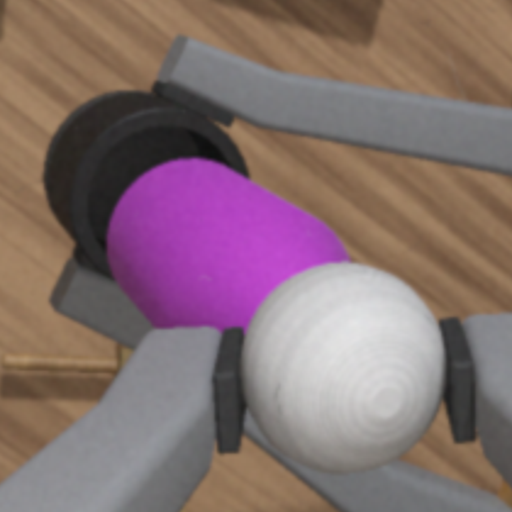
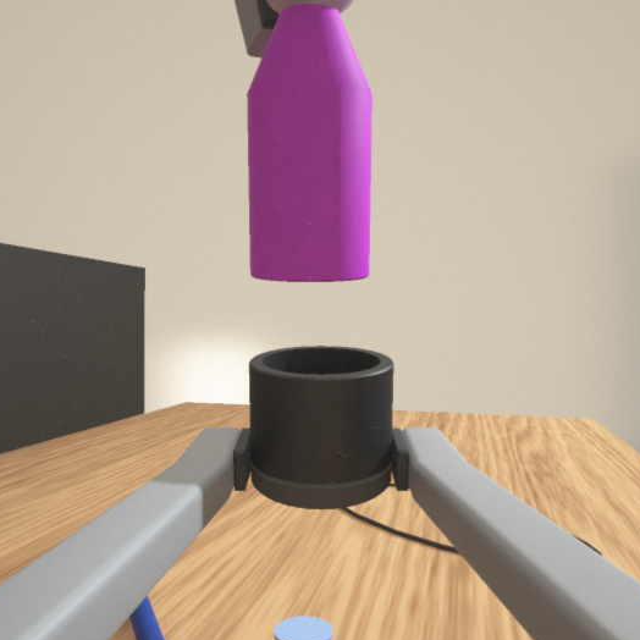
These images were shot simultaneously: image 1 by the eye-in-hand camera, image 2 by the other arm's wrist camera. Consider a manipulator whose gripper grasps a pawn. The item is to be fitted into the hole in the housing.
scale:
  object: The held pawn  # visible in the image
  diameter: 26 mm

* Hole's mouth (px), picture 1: (163, 200)
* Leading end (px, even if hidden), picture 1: (187, 238)
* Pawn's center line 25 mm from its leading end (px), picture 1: (236, 278)
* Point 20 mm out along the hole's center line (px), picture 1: (195, 226)
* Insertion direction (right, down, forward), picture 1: [-0.39, -0.14, 0.91]
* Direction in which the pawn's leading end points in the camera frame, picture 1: [-0.39, -0.14, 0.91]
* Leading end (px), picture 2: (309, 276)
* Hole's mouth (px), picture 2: (321, 360)
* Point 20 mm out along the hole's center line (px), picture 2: (321, 270)
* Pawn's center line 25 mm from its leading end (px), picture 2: (309, 157)
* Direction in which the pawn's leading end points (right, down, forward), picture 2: [0.00, 0.98, 0.18]
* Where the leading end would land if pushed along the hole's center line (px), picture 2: (310, 360)
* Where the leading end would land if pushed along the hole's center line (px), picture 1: (157, 213)
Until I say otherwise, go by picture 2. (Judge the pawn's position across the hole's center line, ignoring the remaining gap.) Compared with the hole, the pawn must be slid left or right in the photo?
Right
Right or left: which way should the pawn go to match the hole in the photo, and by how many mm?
Right, 2.5 mm
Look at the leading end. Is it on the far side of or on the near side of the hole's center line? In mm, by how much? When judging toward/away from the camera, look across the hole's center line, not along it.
0.0 mm
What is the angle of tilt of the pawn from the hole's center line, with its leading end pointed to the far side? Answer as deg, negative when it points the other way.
0.3
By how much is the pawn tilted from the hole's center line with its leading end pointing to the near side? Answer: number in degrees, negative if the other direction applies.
-0.3
